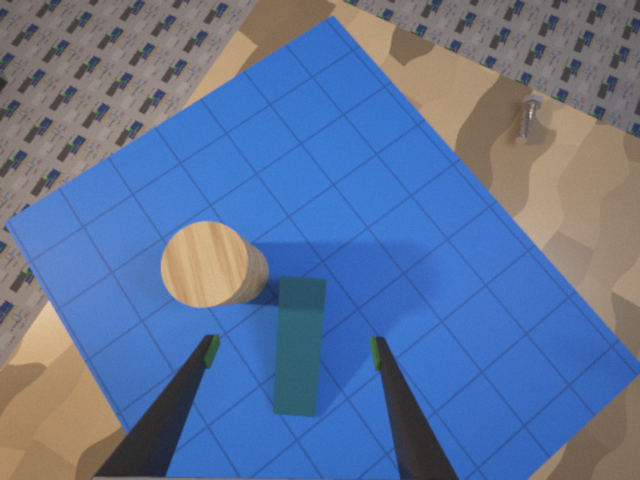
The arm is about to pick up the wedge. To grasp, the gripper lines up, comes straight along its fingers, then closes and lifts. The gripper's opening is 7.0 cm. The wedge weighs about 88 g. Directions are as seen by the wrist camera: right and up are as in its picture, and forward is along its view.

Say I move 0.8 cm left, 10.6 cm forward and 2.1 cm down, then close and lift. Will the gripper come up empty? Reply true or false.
false

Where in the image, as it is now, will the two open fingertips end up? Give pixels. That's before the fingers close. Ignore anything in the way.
(252, 322) and (338, 323)

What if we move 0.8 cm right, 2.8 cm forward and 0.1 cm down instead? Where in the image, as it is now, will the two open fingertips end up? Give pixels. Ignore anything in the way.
(251, 323) and (376, 325)

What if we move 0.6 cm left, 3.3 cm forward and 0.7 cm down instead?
(228, 331) and (350, 332)

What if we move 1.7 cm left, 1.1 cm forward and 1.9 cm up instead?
(192, 293) and (331, 295)

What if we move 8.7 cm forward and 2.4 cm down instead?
(258, 332) and (351, 333)

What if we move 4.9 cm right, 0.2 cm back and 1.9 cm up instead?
(324, 297) and (477, 300)

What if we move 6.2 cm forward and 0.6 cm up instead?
(250, 299) and (354, 300)

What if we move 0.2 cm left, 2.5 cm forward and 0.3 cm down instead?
(231, 328) and (359, 330)

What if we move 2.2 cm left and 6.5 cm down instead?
(172, 477) and (322, 479)
